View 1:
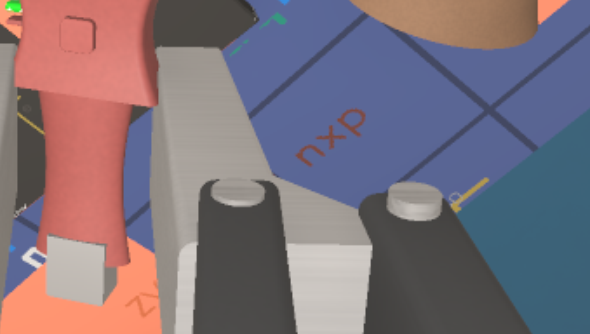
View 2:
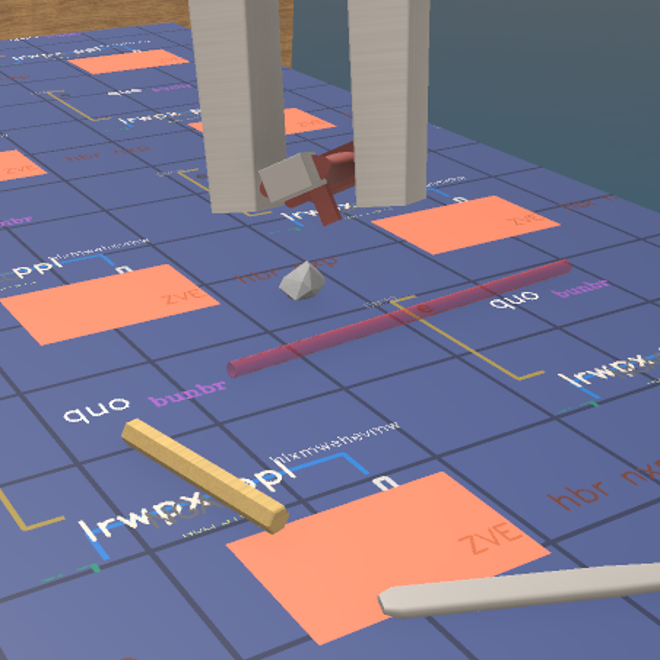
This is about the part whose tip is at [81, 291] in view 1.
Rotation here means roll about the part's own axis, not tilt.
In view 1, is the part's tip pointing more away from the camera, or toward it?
away
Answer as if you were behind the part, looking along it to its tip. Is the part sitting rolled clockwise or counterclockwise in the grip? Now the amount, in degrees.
clockwise, 19.7°
